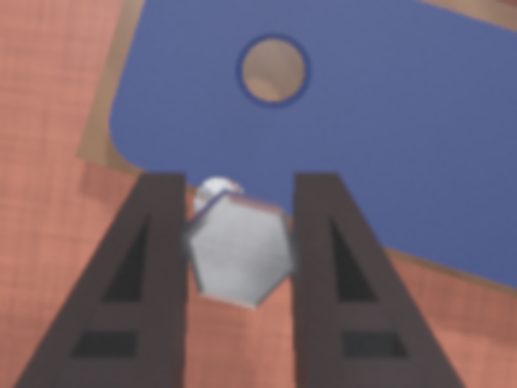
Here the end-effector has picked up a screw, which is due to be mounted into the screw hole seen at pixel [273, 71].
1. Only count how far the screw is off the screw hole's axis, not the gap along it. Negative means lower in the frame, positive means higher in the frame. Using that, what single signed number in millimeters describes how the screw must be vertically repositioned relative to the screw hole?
+14.8 mm
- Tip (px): [219, 203]
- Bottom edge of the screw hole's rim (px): [273, 102]
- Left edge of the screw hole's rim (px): [242, 71]
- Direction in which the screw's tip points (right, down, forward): [-0.09, -0.05, 0.99]
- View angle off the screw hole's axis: 3.8°
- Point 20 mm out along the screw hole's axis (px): [279, 83]
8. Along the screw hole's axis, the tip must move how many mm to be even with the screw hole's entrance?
Hard to tell from nearly end-on: roughly 0 to 14 mm. A side view would help.
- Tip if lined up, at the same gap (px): [274, 73]
